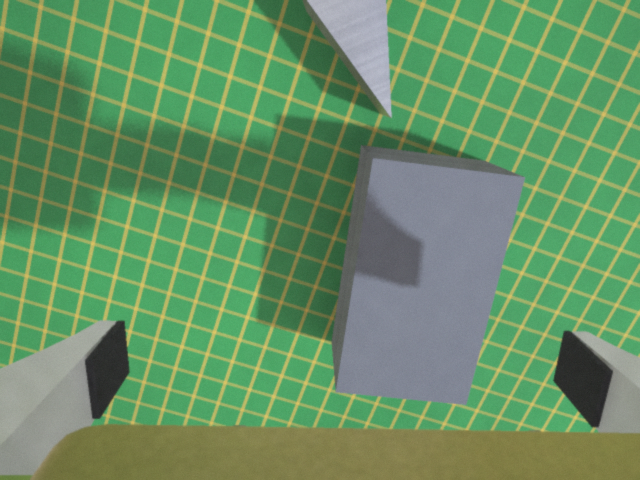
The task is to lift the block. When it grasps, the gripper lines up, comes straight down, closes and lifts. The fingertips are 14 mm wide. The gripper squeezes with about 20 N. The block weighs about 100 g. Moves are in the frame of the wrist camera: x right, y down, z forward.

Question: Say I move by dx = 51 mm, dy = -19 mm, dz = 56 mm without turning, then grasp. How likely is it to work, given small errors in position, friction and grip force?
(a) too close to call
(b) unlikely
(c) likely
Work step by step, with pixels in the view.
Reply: Open fingertips: (336, 258) and (620, 265)
Their height above the table: 9 mm
Way in: clear.
The fingers overlap it by 24 mm from their tips.
Width at the pads: 43 mm
Once gripped, the pads press on it head-on.
Weight: about 100 g
Center of mass: (412, 272), 2 mm horizontally from the middle of where it's gripped
The pads can hold that.
Answer: c

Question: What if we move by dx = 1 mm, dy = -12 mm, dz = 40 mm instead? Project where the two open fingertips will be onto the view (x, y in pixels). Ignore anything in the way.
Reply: (181, 281) and (497, 289)

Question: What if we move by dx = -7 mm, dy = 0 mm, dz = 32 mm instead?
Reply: (148, 322) and (482, 330)

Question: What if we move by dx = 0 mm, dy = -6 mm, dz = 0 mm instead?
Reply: (127, 320) and (557, 330)

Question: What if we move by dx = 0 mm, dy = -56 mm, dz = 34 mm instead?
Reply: (172, 139) and (503, 150)
